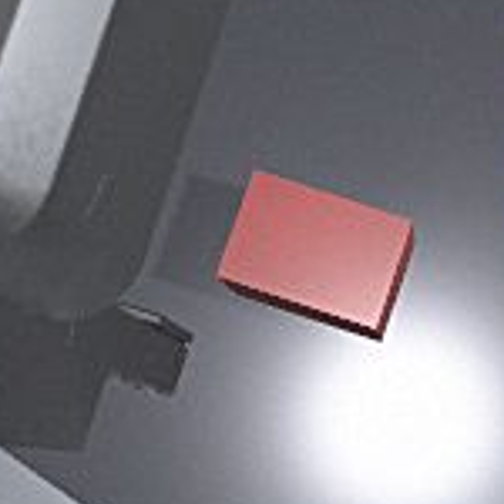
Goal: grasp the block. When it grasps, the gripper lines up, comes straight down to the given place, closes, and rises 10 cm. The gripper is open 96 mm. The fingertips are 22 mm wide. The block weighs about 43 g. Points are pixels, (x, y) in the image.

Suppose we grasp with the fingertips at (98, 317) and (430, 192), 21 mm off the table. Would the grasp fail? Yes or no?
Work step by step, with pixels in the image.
Way in: clear.
The fingers overlap it by 15 mm from their tips.
Width at the pads: 52 mm
Once gripped, the pads press on it head-on.
Weight: about 43 g
Center of mass: (320, 259), 6 mm horizontally from the middle of where it's gripped
The pads can hold that.
Answer: No
